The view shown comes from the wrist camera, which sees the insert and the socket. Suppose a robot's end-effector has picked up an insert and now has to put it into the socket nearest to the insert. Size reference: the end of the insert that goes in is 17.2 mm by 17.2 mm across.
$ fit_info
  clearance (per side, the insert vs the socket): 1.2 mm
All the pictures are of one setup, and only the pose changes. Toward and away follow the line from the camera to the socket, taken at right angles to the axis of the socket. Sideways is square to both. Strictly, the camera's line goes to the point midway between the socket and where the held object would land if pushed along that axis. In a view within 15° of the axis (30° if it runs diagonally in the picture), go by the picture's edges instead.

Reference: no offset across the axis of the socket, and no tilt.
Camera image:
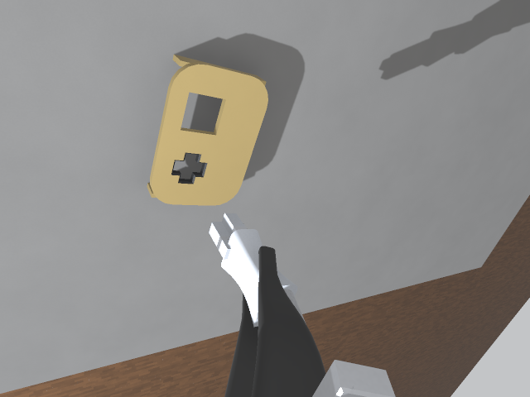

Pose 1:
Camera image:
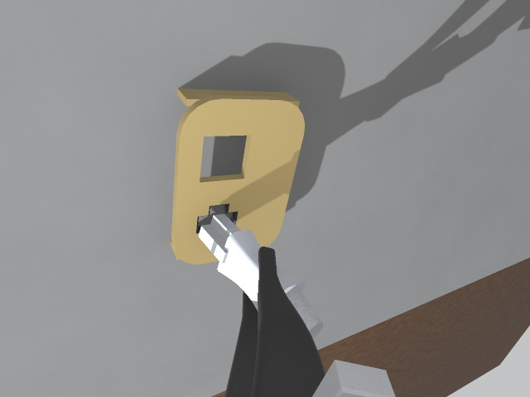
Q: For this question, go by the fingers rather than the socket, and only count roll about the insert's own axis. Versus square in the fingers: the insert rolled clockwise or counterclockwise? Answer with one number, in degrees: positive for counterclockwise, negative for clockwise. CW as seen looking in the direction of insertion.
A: 0
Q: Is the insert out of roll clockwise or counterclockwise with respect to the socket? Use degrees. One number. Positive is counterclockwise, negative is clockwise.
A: -9
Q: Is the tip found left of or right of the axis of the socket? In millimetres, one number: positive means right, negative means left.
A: -2.9
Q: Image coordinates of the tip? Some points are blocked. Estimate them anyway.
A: [213, 228]
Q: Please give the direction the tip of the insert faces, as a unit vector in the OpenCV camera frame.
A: [-0.61, -0.53, 0.59]

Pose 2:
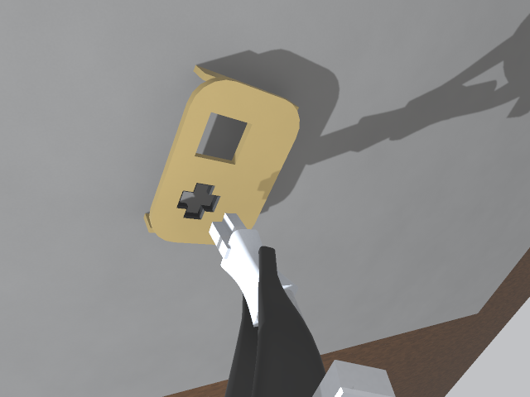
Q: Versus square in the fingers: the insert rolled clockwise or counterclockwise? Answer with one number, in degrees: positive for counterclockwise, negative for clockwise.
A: -1
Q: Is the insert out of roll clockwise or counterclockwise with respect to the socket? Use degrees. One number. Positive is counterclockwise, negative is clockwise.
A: 5
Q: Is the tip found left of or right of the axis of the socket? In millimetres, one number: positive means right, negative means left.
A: 5.0
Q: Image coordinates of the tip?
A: [225, 226]
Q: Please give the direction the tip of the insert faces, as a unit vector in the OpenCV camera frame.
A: [-0.44, -0.53, 0.72]

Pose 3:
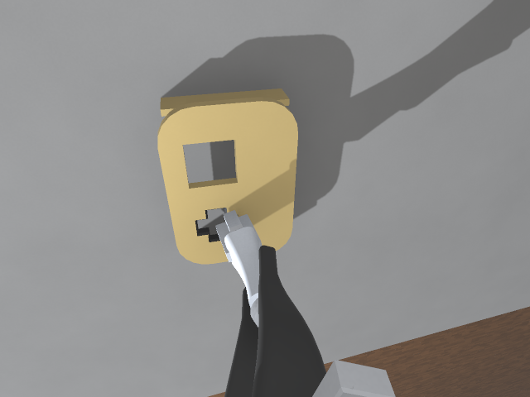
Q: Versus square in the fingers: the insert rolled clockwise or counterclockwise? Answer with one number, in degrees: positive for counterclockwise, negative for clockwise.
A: 30
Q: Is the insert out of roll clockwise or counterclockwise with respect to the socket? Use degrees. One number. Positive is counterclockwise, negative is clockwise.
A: 10
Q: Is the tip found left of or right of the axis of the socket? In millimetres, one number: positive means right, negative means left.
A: 7.6
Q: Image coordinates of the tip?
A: [232, 223]
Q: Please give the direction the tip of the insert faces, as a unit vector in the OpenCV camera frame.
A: [-0.34, -0.55, 0.76]
